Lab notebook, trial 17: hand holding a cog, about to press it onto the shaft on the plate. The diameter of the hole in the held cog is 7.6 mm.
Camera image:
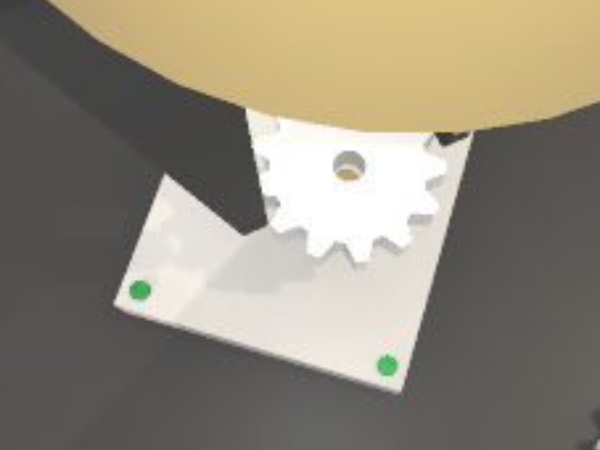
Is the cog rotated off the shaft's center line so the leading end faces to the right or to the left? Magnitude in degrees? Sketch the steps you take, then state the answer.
Leading end at (347, 179)
10 mm back along its center line: (349, 165)
If it were straight, that would be at (349, 165)
The difference has a component of 0.0 px to the right
At about 4.41 px/mm, that's 0.0 / 4.41 = 0.0 mm
Its back end leans asin(0.0 / 10) = 0° that way
=> 0°

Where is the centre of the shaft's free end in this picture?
(346, 179)

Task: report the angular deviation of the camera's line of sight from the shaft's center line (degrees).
19°

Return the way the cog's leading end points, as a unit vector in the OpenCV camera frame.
[-0.07, 0.25, 0.97]

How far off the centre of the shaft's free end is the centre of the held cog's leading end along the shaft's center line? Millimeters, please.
2.5 mm

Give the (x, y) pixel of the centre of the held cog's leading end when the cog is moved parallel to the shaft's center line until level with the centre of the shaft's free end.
(347, 182)
